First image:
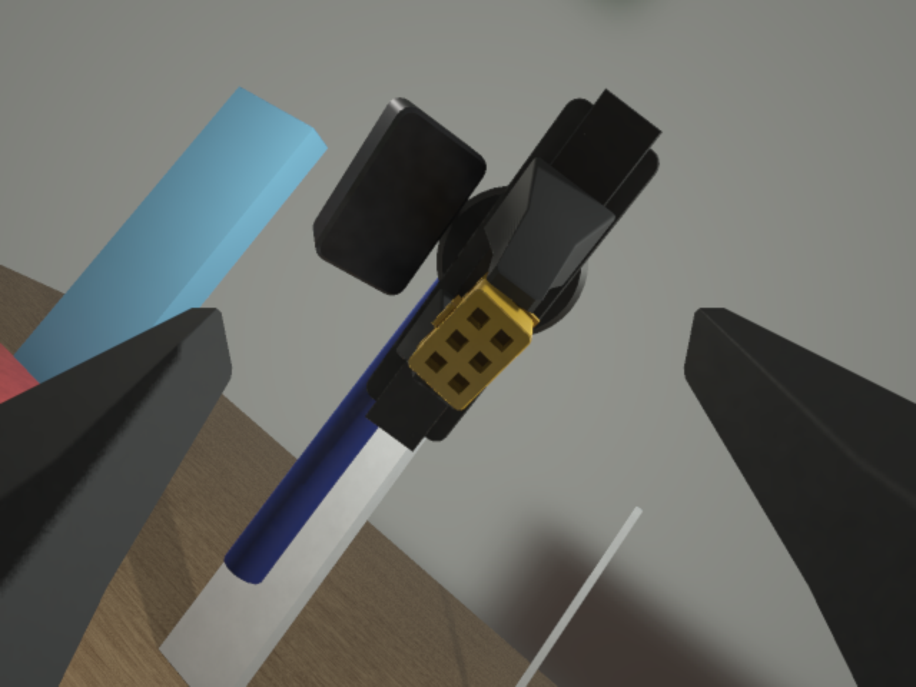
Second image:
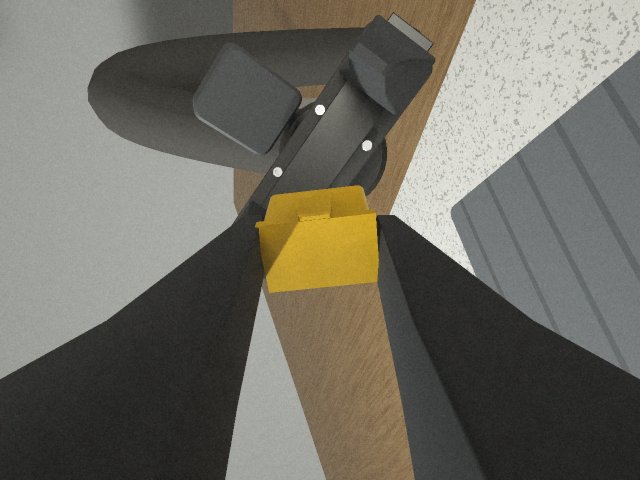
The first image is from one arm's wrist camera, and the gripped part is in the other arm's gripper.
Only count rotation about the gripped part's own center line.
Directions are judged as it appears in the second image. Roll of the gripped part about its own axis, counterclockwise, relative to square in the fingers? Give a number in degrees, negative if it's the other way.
7
